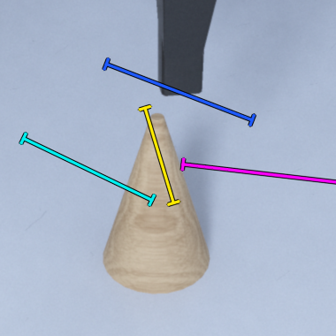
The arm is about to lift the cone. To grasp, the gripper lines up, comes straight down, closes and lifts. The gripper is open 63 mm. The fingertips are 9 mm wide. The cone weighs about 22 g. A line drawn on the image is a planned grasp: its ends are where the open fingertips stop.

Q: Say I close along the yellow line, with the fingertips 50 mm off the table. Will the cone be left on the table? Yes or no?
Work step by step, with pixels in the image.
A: Open fingertips: (145, 108) and (173, 202)
Way in: clear.
The fingers overlap it by 15 mm from their tips.
Width at the pads: 13 mm
Once gripped, the pads press on it about 15° from head-on.
Weight: about 22 g
Center of mass: (156, 221), 1 mm horizontally from the middle of where it's gripped
The pads can hold that.
Answer: No
